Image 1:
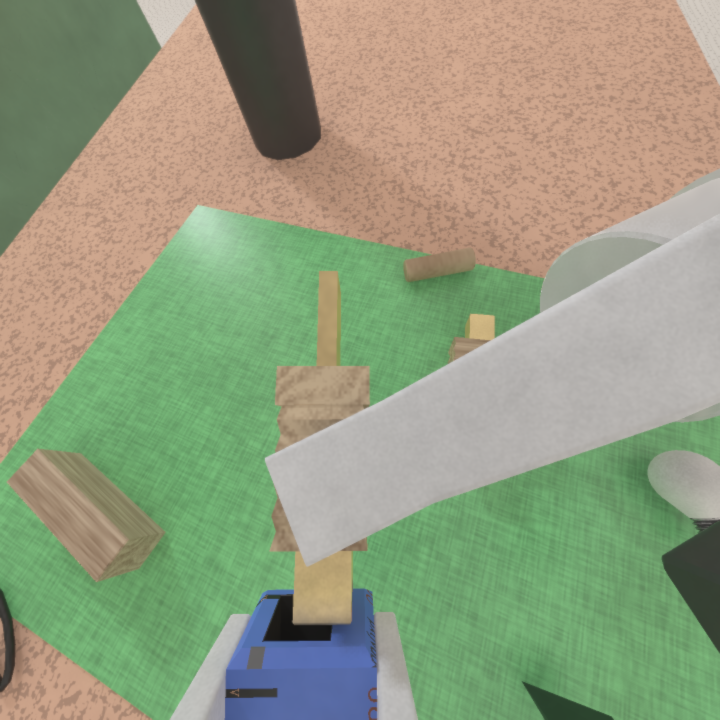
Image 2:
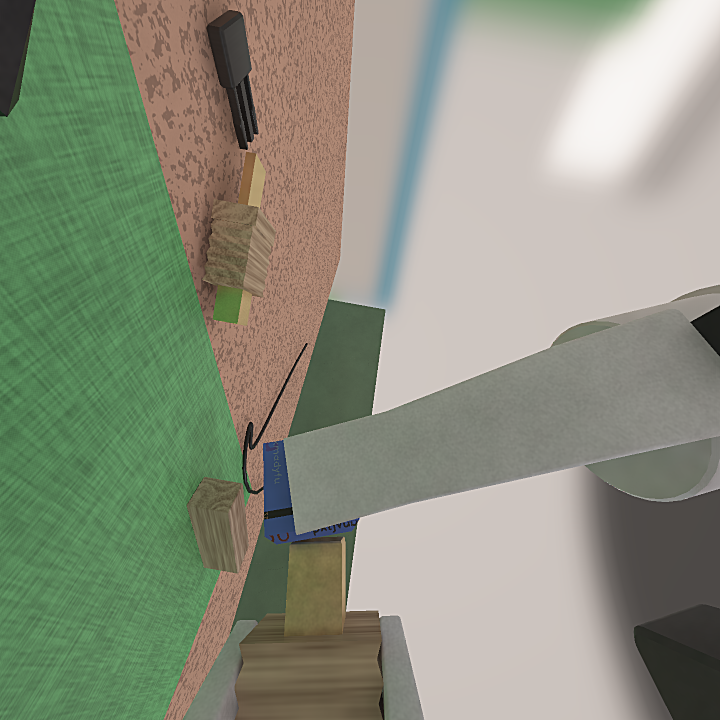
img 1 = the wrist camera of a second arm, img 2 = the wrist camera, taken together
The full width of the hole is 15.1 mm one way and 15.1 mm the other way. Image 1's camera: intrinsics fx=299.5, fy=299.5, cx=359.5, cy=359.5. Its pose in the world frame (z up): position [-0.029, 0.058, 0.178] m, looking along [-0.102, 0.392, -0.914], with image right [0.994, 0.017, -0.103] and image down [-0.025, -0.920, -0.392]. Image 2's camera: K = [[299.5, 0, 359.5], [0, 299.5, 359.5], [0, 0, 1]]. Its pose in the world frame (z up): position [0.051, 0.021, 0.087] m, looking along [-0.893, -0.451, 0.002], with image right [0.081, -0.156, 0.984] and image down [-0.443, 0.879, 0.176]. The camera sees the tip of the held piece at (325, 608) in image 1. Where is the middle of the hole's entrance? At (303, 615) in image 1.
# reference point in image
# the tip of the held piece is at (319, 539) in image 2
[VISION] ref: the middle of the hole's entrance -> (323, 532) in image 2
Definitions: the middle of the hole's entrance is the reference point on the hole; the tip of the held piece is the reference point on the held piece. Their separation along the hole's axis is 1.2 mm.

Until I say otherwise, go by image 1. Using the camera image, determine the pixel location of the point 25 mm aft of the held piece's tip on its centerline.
(327, 501)

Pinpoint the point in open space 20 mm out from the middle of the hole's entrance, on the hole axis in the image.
(303, 531)

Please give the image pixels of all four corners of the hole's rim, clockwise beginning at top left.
(280, 595), (335, 594), (329, 639), (263, 640)

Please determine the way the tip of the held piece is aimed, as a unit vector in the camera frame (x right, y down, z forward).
[0.00, 0.98, -0.22]

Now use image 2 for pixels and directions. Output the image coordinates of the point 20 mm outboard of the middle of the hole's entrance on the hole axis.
(330, 616)

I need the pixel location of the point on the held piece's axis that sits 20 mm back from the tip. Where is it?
(317, 631)

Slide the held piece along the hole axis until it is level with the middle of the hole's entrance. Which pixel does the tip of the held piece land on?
(319, 534)

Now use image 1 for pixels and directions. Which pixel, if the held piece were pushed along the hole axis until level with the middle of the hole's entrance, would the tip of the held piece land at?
(325, 613)

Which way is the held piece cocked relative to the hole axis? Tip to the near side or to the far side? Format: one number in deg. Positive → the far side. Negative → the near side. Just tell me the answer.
-7

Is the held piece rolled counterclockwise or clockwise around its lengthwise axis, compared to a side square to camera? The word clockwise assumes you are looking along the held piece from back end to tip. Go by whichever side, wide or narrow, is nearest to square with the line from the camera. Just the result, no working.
clockwise

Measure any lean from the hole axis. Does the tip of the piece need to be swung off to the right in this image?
Yes.
